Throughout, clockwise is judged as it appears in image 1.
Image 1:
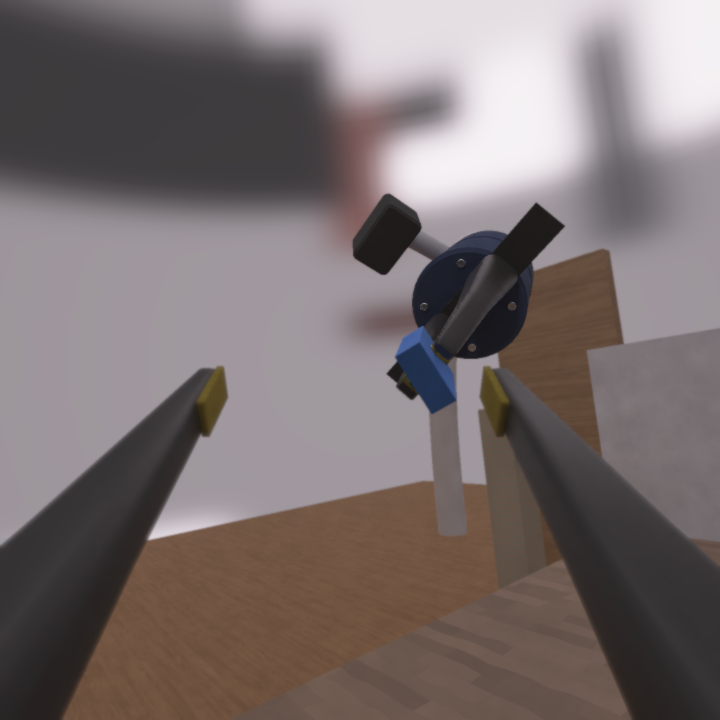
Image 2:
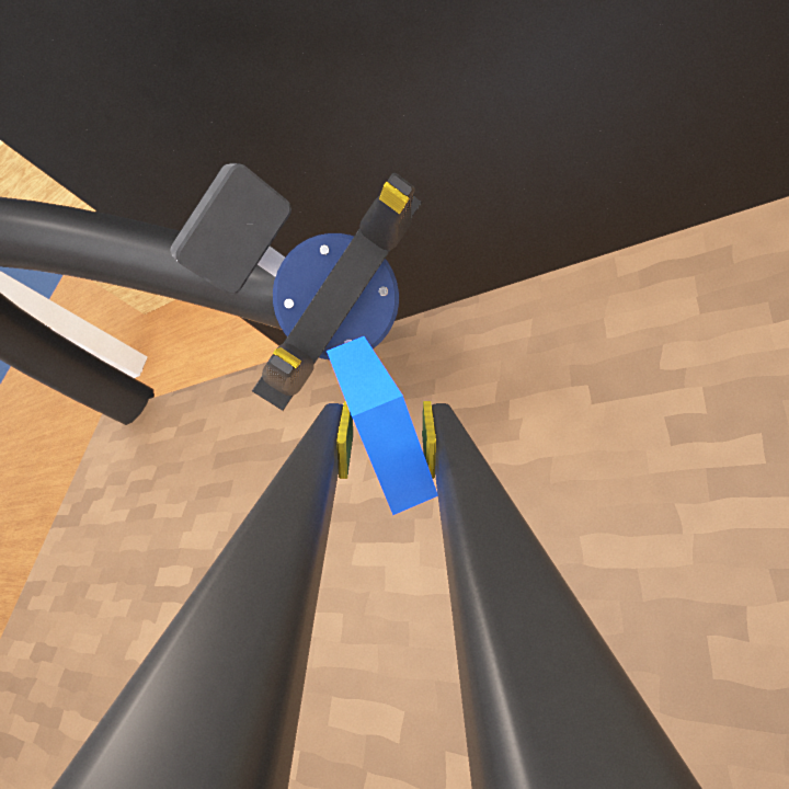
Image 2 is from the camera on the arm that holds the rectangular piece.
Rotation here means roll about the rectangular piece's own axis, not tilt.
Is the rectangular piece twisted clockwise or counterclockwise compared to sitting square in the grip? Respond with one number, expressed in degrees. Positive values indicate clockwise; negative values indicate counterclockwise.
+19

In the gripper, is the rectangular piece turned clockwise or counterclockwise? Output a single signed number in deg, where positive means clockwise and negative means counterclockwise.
+19
